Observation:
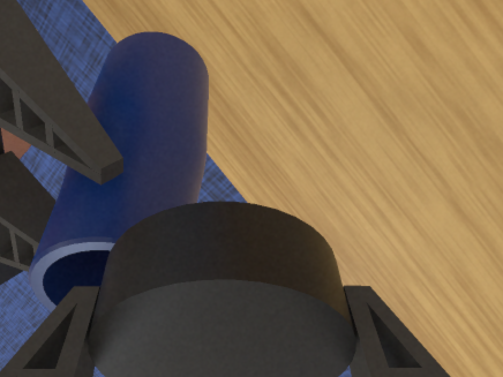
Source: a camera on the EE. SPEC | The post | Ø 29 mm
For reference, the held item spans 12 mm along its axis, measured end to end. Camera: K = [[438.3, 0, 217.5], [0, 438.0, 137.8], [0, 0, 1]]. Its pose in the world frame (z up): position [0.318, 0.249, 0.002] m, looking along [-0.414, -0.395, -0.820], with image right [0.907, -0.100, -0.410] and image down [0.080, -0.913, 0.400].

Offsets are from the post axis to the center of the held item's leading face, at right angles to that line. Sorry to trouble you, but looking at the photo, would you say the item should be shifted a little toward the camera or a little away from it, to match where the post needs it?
away
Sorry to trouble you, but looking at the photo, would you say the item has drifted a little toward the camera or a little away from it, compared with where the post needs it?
toward
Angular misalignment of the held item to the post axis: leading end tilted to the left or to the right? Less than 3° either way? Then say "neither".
neither
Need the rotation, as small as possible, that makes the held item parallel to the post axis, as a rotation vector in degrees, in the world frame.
[0, 0, 0]
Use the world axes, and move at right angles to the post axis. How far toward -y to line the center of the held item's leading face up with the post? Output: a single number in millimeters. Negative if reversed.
11
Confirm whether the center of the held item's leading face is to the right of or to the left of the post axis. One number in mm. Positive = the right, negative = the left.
18
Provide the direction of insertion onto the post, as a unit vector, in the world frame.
[-0.37, 0.25, -0.89]
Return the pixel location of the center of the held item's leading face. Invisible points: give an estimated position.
(221, 278)
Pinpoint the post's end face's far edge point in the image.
(110, 330)
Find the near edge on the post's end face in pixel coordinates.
(110, 242)
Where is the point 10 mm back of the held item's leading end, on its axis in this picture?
(221, 345)
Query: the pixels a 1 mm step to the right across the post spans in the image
5.6
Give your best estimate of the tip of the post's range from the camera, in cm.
8.6 cm
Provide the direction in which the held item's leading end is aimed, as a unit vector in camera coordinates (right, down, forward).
[0.00, -0.62, 0.79]
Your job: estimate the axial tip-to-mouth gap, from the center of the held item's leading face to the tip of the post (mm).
7 mm
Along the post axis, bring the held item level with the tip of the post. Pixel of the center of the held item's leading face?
(221, 243)
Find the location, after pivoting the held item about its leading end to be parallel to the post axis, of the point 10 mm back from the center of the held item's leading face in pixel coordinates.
(221, 345)
